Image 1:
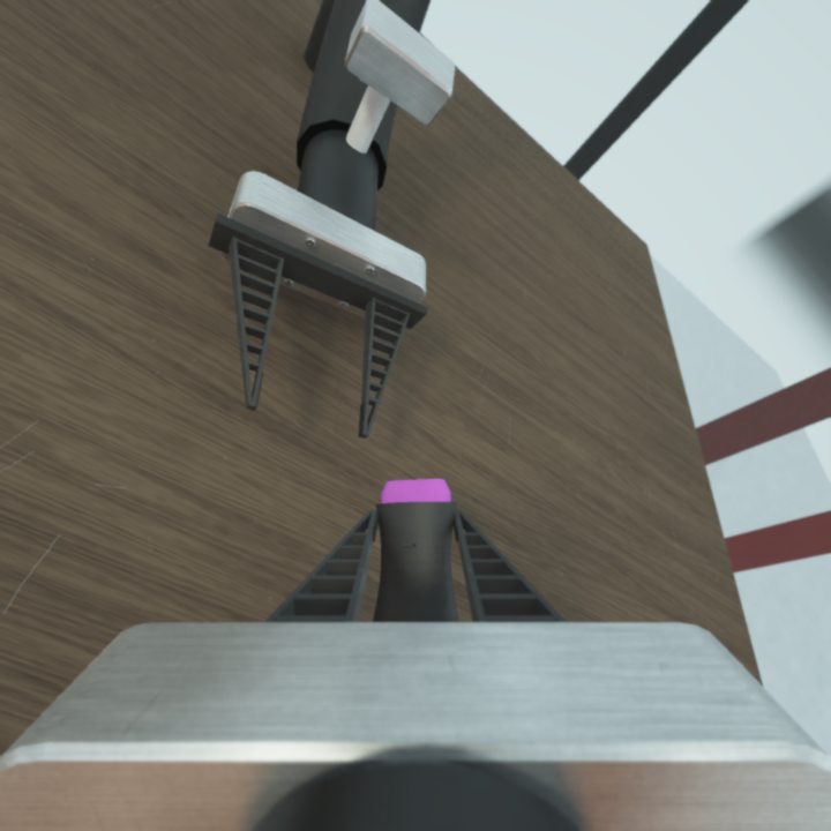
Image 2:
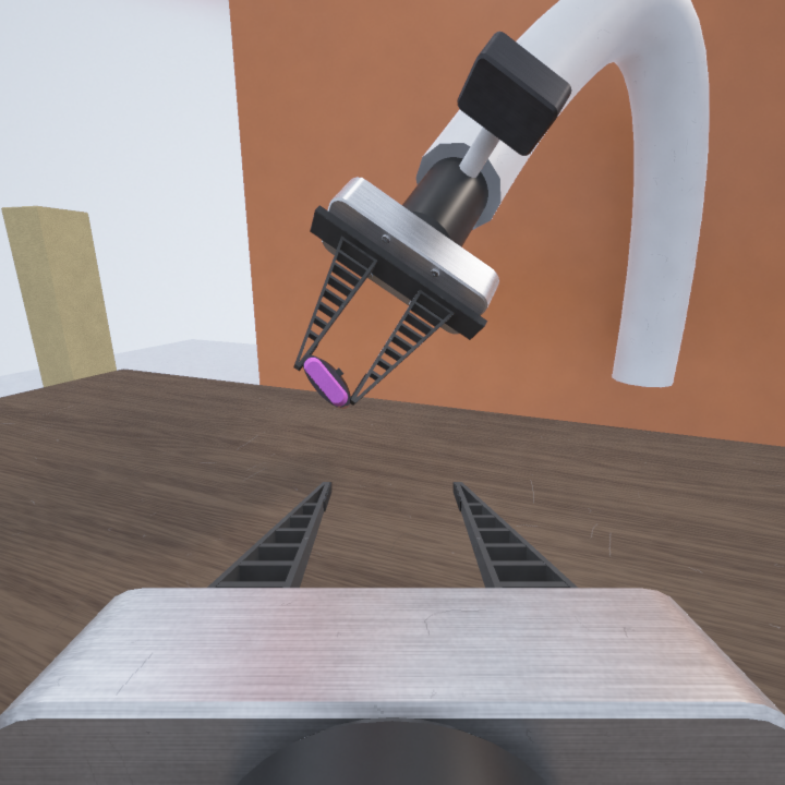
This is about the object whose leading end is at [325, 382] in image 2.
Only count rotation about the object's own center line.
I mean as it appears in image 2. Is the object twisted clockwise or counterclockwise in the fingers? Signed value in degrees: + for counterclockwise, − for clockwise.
-18
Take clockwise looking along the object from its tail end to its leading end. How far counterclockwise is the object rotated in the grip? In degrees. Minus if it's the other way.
18
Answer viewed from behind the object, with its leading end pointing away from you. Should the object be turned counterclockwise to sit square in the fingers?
no
